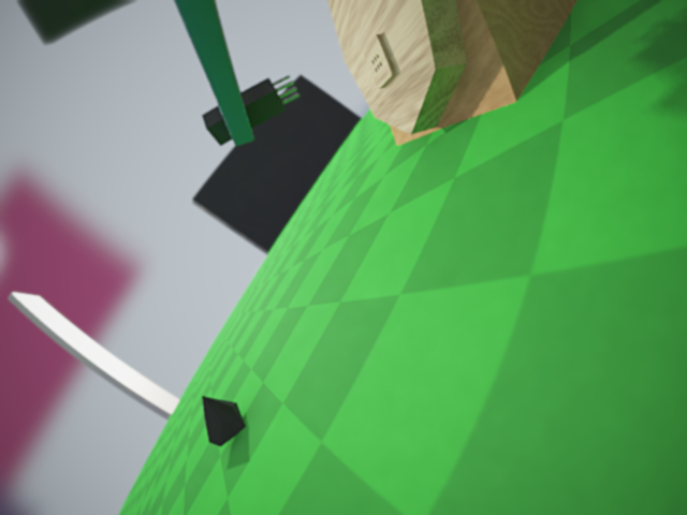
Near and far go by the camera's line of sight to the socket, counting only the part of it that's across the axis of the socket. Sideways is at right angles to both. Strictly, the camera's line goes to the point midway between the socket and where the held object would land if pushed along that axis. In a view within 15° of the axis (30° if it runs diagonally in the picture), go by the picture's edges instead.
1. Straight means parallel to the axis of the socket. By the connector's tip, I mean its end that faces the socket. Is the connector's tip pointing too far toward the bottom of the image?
No
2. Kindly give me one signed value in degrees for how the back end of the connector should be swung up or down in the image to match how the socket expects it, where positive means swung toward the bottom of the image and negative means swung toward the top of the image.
-9°
